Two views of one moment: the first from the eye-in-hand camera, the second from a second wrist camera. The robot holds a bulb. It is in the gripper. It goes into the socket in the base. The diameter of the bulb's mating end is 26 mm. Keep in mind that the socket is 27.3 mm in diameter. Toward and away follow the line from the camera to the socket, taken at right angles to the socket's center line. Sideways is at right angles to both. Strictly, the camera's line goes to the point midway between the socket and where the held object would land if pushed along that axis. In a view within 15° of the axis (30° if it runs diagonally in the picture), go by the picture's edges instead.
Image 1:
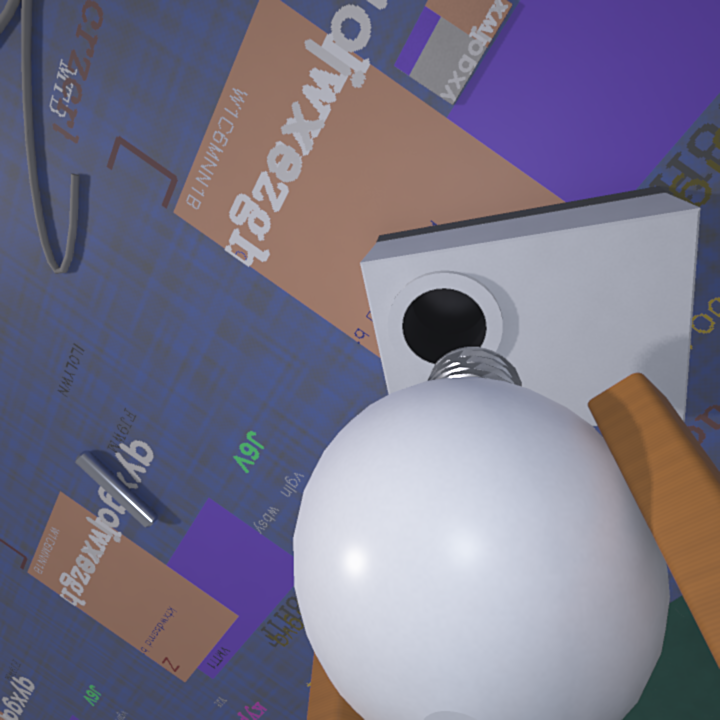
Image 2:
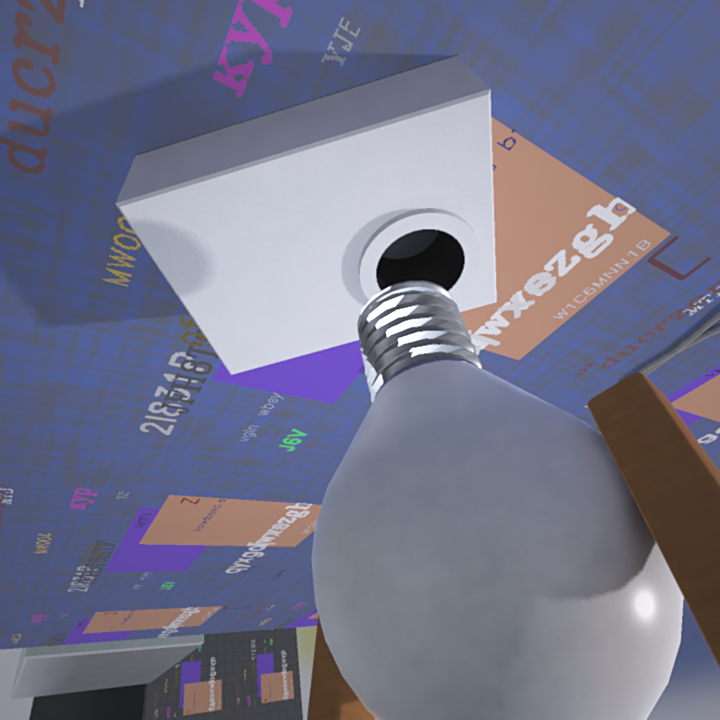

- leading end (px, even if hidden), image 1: [473, 387]
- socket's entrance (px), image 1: [443, 328]
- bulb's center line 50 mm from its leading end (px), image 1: [467, 509]
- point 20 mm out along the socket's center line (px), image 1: [438, 355]
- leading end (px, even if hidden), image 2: [406, 318]
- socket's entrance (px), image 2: [420, 269]
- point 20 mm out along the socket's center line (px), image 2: [437, 312]
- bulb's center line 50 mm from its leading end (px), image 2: [464, 505]
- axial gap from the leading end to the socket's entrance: 27.0 mm
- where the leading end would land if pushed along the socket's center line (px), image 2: [386, 257]
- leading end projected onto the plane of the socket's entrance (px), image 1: [474, 346]
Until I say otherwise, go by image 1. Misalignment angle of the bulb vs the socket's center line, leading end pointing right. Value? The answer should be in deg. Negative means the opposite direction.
0.5
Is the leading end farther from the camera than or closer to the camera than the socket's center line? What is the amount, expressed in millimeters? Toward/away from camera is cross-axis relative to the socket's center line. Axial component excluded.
farther, 5.4 mm
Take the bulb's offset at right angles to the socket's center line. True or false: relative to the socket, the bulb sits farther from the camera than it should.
True
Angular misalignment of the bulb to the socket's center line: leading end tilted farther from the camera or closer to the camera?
farther
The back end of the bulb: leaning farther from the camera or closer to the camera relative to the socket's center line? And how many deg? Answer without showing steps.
closer, 2.7°
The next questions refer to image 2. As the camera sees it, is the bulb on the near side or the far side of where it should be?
the near side
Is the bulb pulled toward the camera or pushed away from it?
pulled
